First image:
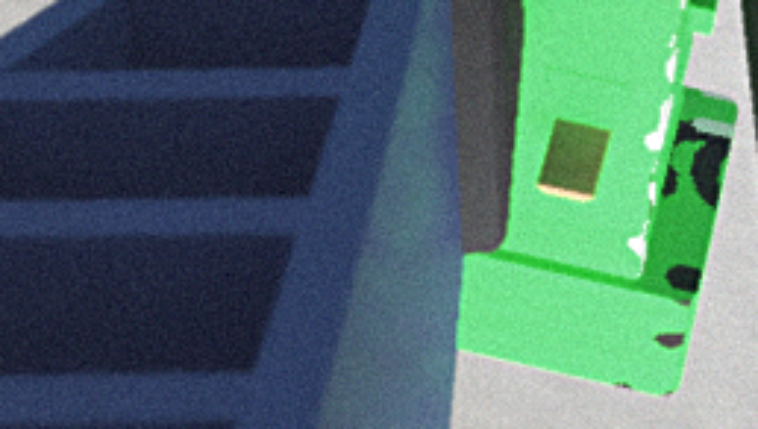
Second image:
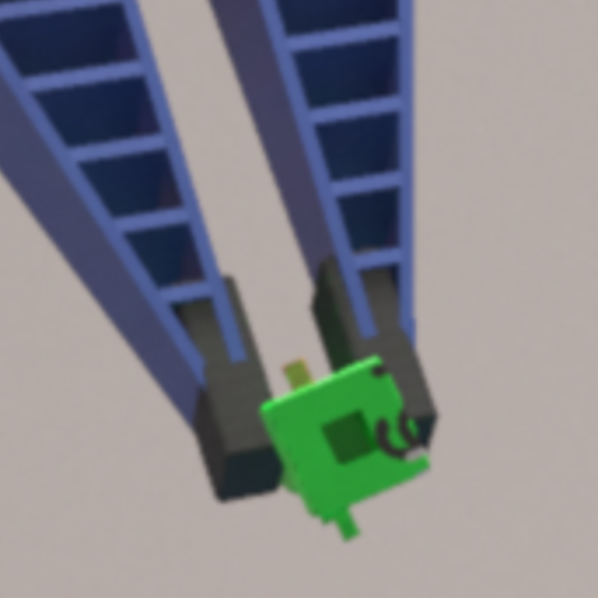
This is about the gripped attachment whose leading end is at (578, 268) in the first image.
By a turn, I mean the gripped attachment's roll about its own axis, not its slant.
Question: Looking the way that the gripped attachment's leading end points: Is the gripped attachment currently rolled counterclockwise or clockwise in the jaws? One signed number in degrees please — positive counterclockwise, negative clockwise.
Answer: -12
